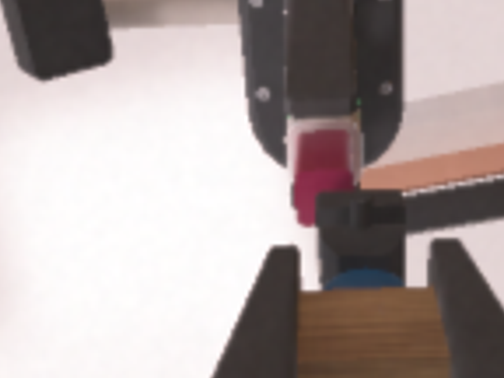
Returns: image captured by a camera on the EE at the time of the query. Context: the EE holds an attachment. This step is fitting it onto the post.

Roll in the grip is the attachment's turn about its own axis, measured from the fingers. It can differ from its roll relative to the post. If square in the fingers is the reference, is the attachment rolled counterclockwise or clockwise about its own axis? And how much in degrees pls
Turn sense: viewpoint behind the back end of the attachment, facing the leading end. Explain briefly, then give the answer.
Across its leading end, its midline runs from [317, 230] to [402, 226]
Square in the fingers, that would run from [317, 230] to [402, 226]
So it's rolled about 0°
Final answer: 0°
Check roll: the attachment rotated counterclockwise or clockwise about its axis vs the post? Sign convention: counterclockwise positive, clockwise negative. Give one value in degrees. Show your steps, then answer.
Across its leading end, its midline runs from [317, 230] to [402, 226]
Matched to the post, that would run from [317, 230] to [402, 226]
So it's rolled about 0°
Final answer: 0
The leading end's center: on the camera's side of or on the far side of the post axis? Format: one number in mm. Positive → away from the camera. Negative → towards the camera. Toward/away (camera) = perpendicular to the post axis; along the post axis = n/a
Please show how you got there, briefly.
Leading end at [359, 228], post at [324, 198]
Gap along the axis ≈ 3.2 mm
Pushed straight on, it lands at [359, 222]
Its miss has a component of 25.6 px away from the camera
Scale that way ≈ 4.13 px/mm
Offset = 25.6 / 4.13 = 6.2 mm
Final answer: 6.2
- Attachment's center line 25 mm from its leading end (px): [364, 284]
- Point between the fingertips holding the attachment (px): [364, 275]
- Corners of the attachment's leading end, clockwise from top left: [315, 191], [402, 187], [402, 264], [319, 267]
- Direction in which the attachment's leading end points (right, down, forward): [0.03, -0.44, 0.90]
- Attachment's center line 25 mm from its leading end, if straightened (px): [364, 284]
